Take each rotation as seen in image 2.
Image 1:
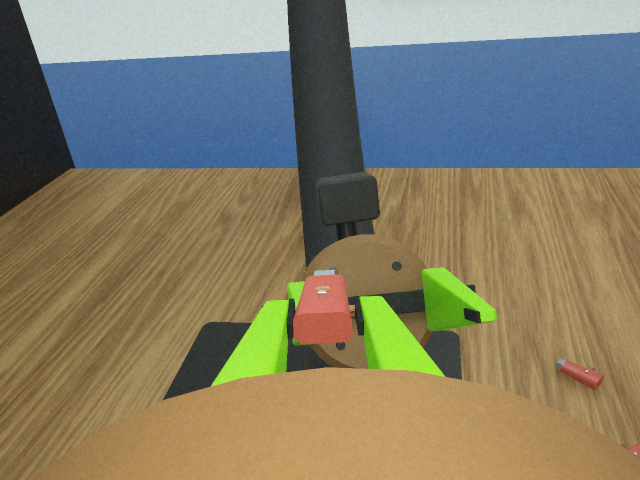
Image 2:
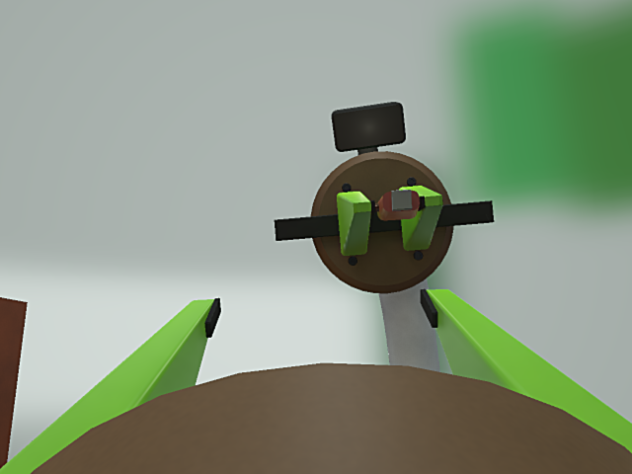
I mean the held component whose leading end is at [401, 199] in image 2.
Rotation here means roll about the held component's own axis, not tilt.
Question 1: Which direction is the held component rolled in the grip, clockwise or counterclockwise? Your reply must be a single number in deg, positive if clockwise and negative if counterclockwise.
1
